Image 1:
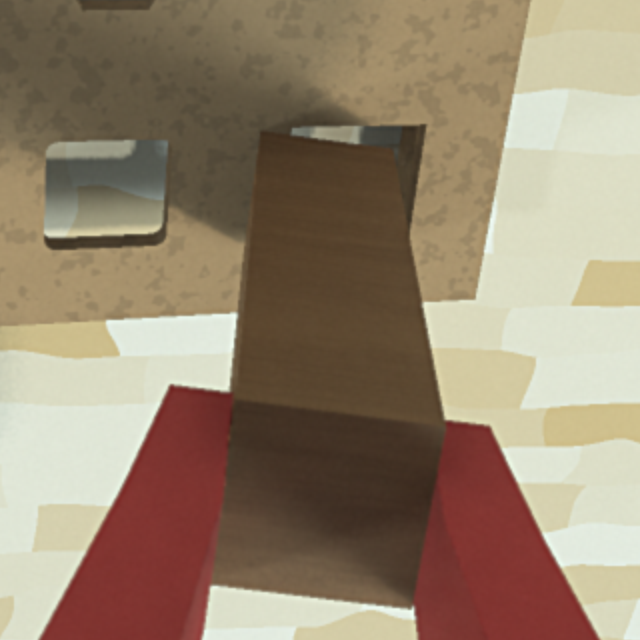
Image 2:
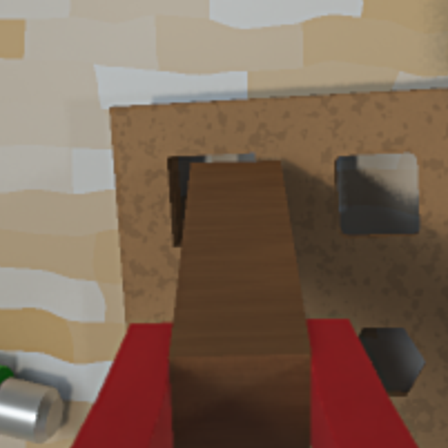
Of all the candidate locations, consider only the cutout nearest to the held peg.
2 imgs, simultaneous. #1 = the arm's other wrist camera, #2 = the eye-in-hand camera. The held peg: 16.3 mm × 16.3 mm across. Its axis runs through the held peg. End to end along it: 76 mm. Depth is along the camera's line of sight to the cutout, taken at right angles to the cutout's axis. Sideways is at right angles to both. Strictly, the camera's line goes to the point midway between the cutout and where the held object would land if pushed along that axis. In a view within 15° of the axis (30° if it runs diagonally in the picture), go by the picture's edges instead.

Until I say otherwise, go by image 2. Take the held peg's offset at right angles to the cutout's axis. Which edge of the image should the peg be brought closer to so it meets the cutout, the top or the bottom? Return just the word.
top
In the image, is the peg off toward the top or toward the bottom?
Bottom
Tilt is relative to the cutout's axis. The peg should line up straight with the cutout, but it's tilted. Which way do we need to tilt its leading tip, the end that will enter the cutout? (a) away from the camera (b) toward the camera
b
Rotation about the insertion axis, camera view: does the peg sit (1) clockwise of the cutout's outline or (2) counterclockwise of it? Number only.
1
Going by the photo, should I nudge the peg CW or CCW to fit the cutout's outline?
Nudge it 4° CCW.
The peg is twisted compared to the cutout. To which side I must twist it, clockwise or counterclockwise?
Counterclockwise
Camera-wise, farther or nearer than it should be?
Nearer
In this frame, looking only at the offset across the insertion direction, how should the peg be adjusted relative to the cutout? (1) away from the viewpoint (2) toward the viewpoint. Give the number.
1
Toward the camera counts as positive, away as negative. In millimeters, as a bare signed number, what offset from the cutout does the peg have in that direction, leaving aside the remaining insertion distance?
5.1
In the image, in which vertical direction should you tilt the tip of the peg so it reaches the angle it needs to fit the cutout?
Down
